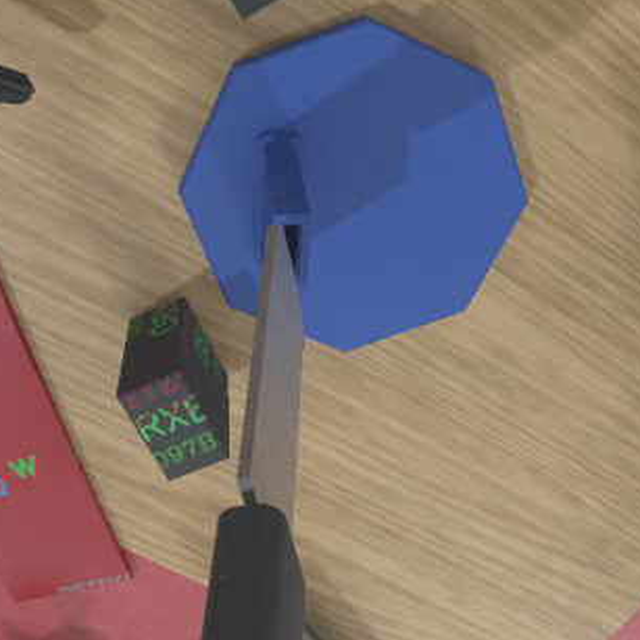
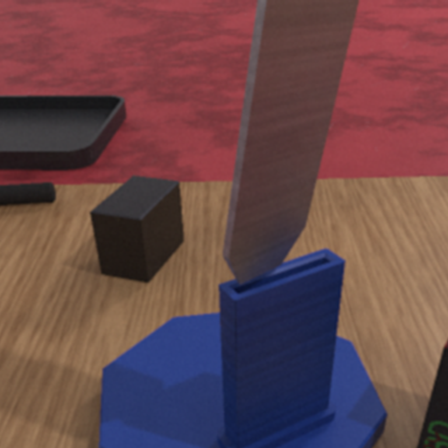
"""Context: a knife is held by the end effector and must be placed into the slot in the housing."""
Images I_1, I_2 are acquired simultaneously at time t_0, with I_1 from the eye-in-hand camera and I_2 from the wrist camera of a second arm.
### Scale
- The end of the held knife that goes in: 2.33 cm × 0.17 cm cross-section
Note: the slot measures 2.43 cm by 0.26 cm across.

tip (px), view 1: (288, 258)
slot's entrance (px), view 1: (289, 284)
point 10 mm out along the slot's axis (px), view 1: (292, 307)
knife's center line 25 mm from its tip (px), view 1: (282, 332)
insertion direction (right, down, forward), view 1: [0.01, -0.48, 0.87]
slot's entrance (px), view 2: (283, 272)
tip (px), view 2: (259, 273)
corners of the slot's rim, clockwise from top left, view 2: (232, 286), (324, 254), (332, 259), (238, 292)
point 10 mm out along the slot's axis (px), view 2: (285, 230)
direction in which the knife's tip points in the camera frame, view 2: [-0.12, 0.76, 0.64]
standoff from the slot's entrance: 0.0023 m
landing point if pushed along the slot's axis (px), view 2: (259, 282)
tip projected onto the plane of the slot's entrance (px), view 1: (287, 253)
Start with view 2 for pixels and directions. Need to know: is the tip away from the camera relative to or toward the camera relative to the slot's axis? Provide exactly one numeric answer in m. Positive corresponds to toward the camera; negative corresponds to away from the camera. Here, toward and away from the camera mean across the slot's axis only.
0.0042
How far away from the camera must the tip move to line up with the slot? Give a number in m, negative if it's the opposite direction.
0.0042
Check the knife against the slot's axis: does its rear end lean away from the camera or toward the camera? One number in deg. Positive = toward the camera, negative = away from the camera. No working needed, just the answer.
1
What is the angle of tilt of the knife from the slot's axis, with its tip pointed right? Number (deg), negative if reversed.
-9
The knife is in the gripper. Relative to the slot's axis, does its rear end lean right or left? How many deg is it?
9° right
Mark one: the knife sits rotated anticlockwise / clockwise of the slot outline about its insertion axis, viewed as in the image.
anticlockwise
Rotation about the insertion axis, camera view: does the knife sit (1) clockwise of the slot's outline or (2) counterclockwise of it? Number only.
2
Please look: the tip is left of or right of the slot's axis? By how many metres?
0.0050 m left
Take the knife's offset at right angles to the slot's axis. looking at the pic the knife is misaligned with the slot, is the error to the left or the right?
to the left
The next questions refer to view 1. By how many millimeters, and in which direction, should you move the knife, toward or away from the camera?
6.5 mm away from the camera
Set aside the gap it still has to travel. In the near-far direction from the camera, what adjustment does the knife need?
Move it farther from the camera.
